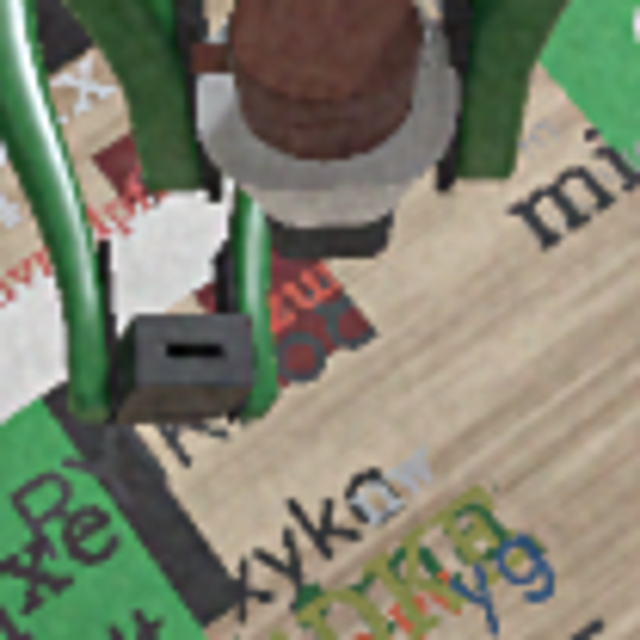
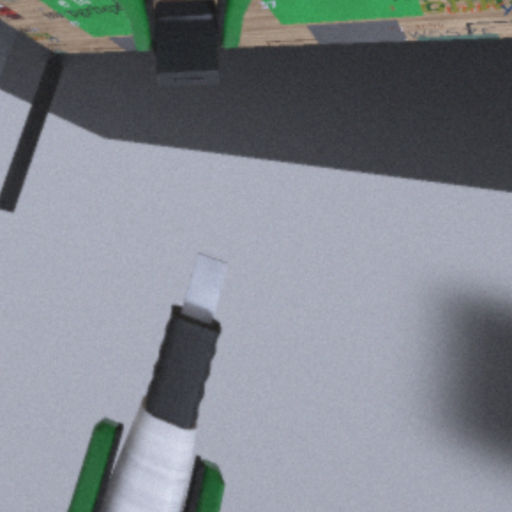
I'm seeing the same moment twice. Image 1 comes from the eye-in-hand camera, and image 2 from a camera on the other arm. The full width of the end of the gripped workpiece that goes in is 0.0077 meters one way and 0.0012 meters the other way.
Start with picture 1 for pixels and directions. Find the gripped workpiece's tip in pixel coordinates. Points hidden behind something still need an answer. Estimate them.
(330, 238)
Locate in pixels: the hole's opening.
(195, 349)
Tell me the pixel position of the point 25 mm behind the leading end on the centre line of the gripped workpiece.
(328, 196)
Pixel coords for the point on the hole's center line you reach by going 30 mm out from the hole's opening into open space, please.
(250, 286)
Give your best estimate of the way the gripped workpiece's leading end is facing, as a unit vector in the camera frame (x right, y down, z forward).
[0.09, 0.13, 0.99]
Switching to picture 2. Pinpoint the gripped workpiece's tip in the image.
(213, 258)
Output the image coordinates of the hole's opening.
(188, 79)
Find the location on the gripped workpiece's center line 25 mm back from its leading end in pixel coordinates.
(184, 359)
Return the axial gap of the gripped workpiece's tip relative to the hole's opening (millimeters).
47.9 mm
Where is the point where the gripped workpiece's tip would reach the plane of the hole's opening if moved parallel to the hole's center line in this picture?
(204, 78)
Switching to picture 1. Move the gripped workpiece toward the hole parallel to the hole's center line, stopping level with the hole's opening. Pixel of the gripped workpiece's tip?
(227, 347)
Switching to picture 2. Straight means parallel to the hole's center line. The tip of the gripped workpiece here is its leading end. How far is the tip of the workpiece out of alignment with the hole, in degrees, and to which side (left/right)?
19 degrees, right
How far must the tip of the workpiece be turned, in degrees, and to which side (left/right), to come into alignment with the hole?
19 degrees, left
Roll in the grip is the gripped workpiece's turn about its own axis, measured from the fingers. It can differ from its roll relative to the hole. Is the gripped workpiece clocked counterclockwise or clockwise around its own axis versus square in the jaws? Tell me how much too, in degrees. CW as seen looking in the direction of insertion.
0 degrees
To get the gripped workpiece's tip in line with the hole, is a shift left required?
yes
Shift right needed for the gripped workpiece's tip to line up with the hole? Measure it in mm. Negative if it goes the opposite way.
-4.7
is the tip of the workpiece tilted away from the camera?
no
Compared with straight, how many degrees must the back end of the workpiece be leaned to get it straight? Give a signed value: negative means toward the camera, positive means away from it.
-9°
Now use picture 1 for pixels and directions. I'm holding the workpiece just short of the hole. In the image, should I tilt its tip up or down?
Down
